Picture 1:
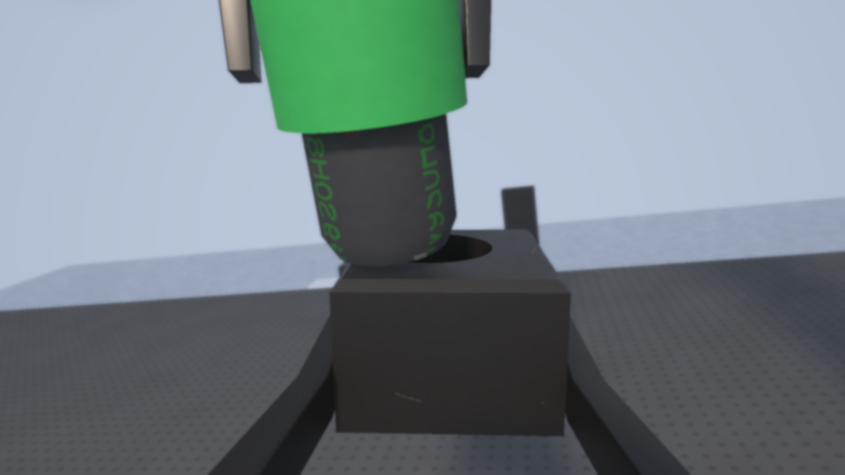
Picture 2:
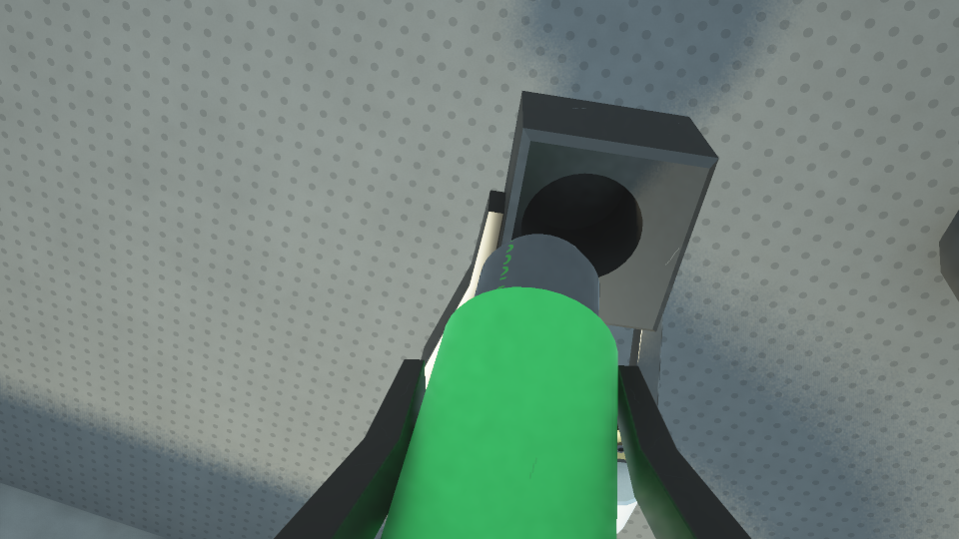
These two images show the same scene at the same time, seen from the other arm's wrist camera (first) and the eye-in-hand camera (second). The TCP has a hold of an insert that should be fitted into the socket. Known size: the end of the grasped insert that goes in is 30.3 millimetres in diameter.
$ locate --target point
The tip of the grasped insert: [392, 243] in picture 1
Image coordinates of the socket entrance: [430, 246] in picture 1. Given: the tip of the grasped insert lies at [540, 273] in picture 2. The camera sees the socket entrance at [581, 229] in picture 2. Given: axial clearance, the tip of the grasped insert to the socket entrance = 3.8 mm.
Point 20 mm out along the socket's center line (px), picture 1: [429, 165]
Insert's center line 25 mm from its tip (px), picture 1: [375, 132]
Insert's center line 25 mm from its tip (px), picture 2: [530, 341]
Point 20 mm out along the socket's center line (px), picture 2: [588, 270]
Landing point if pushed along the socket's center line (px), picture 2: [540, 266]
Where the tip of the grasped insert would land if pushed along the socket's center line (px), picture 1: [392, 259]
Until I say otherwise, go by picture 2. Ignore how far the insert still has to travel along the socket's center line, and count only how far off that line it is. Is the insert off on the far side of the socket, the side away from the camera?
Yes
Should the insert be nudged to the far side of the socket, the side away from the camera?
No
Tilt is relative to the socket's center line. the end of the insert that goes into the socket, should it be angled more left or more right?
left
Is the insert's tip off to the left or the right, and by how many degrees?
The right, 8°
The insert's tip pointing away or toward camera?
toward
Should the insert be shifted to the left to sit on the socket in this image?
No
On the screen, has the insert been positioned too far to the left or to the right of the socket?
It has been positioned too far to the left.
